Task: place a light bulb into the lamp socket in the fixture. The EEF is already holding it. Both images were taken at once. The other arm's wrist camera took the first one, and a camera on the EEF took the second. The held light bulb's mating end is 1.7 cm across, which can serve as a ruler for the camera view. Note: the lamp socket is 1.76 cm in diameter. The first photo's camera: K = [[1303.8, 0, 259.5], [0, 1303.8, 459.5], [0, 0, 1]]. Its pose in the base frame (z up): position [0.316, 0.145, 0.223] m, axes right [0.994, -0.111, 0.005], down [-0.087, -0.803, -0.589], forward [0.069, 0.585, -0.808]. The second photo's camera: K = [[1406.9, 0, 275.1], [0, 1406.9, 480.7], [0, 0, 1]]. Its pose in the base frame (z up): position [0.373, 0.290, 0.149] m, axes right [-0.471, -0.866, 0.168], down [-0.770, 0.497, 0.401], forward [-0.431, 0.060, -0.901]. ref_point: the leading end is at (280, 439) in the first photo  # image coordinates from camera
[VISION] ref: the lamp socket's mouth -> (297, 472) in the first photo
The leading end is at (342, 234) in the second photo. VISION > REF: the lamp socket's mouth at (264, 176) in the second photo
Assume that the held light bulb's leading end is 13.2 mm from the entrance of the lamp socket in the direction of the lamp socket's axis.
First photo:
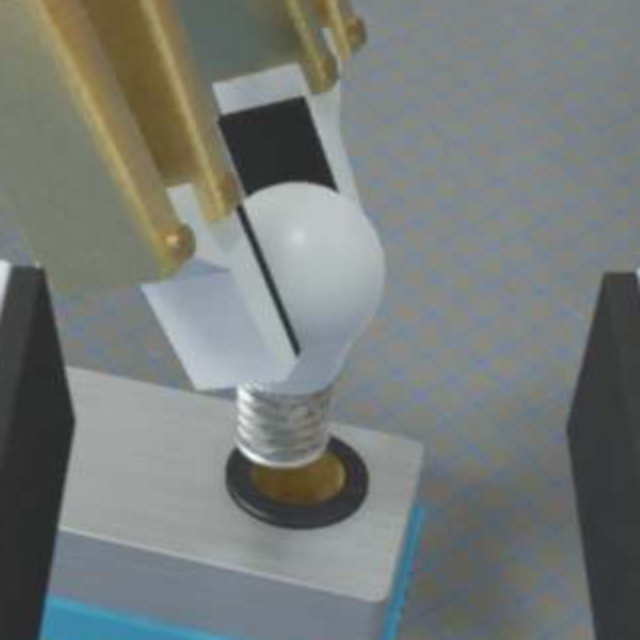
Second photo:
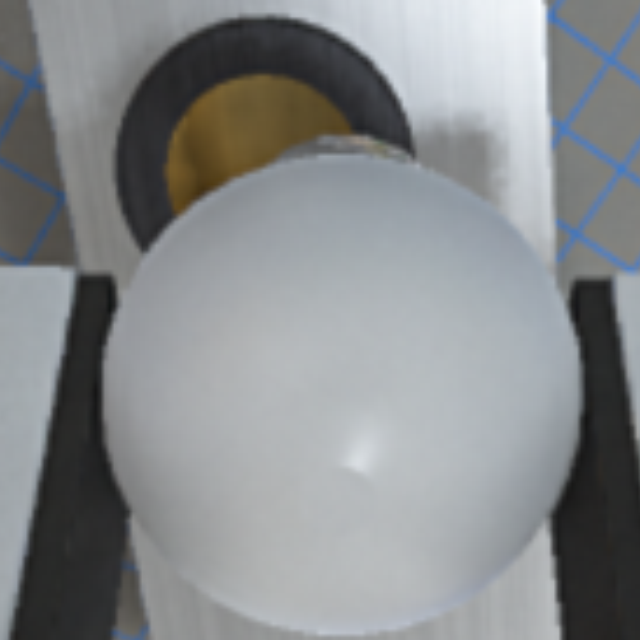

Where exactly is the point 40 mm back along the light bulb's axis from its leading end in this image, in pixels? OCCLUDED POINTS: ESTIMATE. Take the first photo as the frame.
(299, 245)

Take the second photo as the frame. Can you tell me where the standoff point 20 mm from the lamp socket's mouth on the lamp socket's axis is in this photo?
(249, 237)

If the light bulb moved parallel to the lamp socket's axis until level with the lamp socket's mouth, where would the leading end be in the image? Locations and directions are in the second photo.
(343, 194)

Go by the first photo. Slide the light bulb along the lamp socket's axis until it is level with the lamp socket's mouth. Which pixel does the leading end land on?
(275, 493)

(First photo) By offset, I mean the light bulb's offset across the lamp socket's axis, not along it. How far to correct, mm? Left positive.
-3.6 mm

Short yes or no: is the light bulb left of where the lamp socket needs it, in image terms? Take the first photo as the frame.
Yes

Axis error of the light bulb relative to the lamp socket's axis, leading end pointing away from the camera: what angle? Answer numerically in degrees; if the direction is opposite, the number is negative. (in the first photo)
0

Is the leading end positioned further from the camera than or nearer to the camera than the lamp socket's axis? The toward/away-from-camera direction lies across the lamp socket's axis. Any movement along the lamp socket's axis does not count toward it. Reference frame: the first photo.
Nearer
